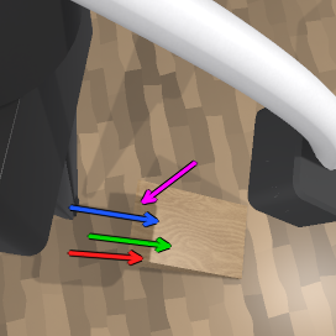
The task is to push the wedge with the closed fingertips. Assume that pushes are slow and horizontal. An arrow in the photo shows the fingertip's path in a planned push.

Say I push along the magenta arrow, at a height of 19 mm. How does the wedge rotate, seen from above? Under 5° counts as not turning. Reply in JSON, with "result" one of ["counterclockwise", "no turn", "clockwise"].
{"result": "counterclockwise"}
